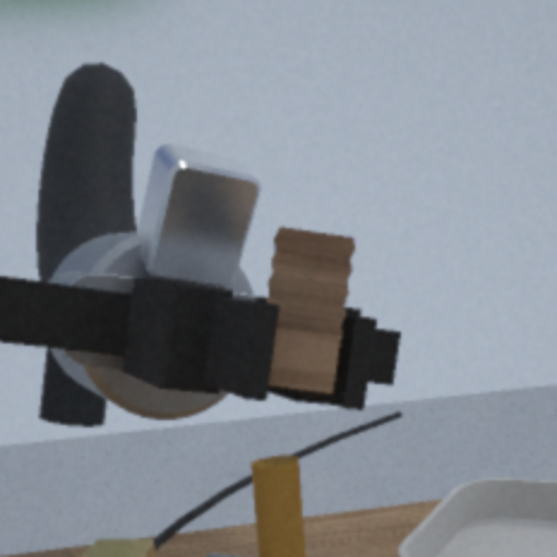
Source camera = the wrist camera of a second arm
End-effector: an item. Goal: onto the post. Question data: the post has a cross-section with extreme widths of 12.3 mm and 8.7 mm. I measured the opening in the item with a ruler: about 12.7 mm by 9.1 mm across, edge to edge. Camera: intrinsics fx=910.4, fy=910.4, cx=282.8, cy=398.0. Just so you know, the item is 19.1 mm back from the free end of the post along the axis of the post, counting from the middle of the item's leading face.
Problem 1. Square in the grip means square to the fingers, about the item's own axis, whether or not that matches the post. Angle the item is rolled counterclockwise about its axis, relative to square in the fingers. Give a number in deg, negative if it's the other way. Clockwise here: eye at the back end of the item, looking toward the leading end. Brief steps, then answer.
Across its leading end, its midline runs from (258, 381) to (329, 391)
Square in the fingers, that would run from (260, 383) to (325, 390)
So it's rolled about 21° clockwise
=> -21
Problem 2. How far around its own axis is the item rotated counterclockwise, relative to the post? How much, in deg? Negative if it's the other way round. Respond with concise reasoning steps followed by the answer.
Across its leading end, its midline runs from (258, 381) to (329, 391)
Matched to the post, that would run from (260, 383) to (325, 390)
So it's rolled about 21° clockwise
=> -21
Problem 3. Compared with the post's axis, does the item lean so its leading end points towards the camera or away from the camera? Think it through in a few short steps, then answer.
If it were straight, the item would be seen about 79° from end-on
It's seen about 86° from end-on
Its back end leans 86 - 79 = 7° away from the camera, so its leading end points towards the camera
=> towards
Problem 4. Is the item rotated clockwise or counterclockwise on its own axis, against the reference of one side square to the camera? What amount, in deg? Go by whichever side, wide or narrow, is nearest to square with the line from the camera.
counterclockwise, 5 degrees
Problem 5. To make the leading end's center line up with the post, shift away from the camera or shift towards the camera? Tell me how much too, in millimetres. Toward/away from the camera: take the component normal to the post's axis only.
Hard to tell from this view: probably between 1.0 mm towards and 9.0 mm away. I'd look again from closer, or from another side.
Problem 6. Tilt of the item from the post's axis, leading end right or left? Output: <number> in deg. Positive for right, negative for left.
-12
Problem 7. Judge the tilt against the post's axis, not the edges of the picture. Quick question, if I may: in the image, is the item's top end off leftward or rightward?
It is off 12° rightward.
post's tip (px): (275, 460)
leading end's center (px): (294, 386)
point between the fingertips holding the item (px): (312, 357)
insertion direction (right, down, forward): [0.07, 0.98, 0.20]
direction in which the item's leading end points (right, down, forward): [-0.14, 0.99, 0.09]
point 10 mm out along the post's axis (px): (272, 422)
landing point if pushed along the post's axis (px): (299, 462)
